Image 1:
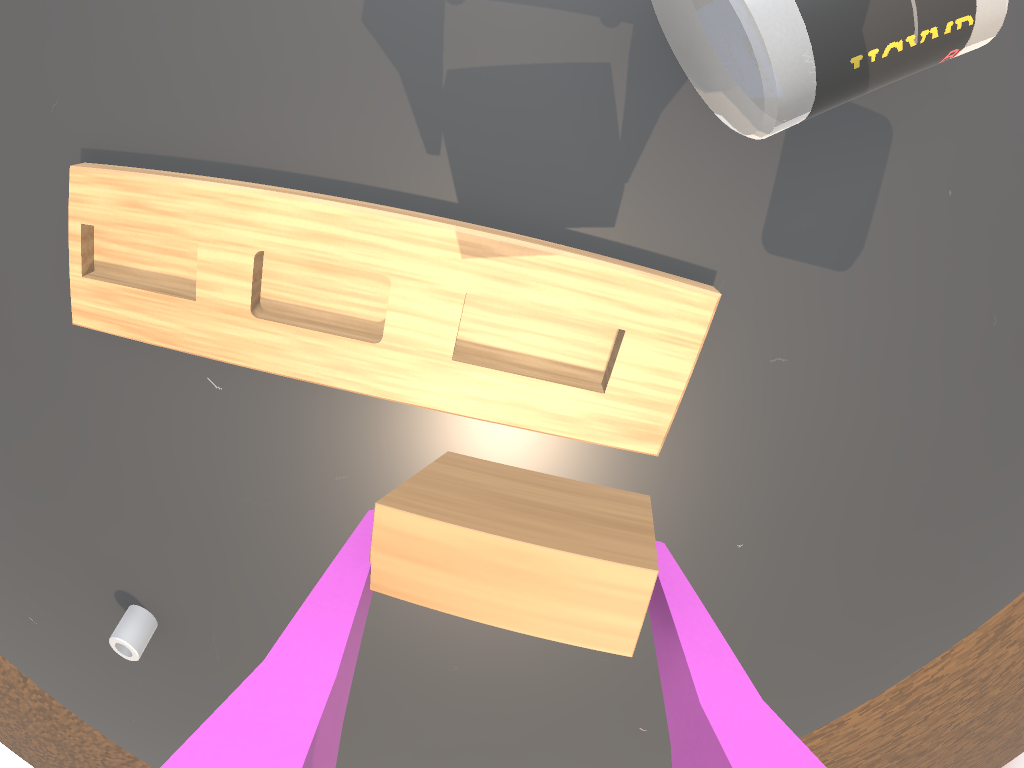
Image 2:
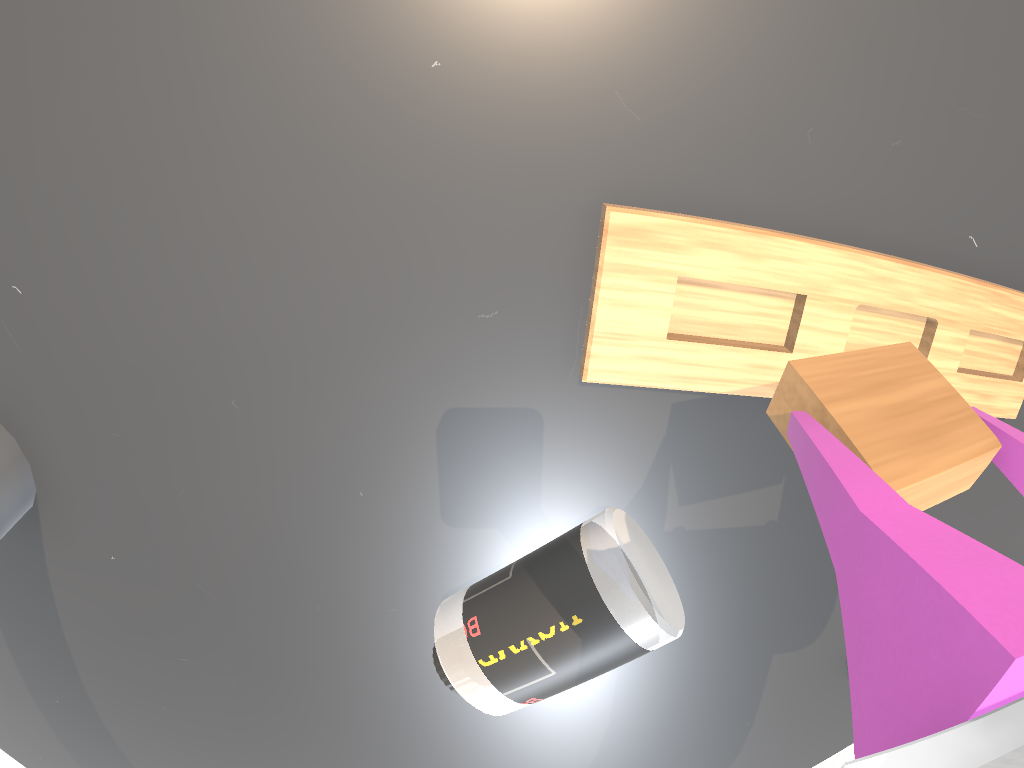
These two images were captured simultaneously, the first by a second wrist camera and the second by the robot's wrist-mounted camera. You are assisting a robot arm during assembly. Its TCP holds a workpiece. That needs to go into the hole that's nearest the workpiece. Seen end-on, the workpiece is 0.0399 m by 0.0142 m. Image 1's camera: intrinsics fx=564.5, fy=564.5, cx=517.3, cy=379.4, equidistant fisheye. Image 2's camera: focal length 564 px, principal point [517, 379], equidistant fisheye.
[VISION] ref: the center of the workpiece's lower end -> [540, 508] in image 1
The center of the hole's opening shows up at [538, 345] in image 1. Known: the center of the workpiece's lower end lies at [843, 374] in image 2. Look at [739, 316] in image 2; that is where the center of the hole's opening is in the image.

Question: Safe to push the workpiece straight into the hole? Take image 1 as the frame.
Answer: Not yet. Tilt the workpiece's tail end 9° right and 21° away from the camera, pivoting on its leading end. Twist it 5° clockwise, as seen from its tail end. Move the workpiece 7.7 mm toward the camera. Then push it straight in.
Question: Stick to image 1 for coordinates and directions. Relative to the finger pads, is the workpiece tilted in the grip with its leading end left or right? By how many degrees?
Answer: right, 14°
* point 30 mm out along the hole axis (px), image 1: [542, 392]
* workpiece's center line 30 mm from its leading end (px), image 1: [509, 572]
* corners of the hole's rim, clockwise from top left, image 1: [466, 293], [625, 330], [604, 393], [451, 360]
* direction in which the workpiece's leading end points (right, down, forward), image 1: [0.19, -0.10, 0.98]
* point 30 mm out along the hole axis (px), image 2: [776, 350]
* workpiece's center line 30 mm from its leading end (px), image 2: [924, 475]
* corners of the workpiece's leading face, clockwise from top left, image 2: [787, 360], [910, 341], [886, 385], [765, 411]
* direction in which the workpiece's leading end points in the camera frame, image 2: [-0.24, -0.66, 0.72]
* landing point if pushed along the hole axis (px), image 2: [743, 293]
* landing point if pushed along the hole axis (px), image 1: [532, 369]
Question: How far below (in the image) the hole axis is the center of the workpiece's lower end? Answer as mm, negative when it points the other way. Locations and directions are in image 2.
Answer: -7.9
